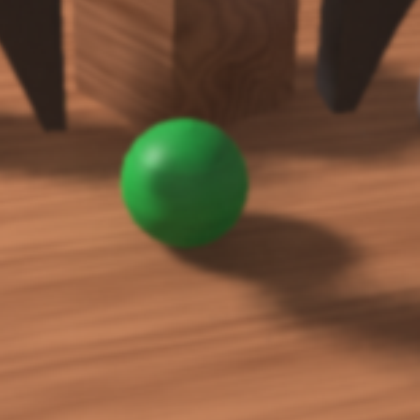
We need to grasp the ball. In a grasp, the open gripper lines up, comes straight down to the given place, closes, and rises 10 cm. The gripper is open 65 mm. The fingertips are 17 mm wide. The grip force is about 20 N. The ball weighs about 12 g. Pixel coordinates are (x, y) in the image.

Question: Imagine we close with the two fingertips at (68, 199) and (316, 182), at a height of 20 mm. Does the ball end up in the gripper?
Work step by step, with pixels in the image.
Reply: Way in: clear.
The fingers overlap it by 14 mm from their tips.
Width at the pads: 31 mm
Once gripped, the pads press on it about 15° from head-on.
Weight: about 12 g
Center of mass: (184, 183), 8 mm horizontally from the middle of where it's gripped
The pads can hold that.
Answer: Yes
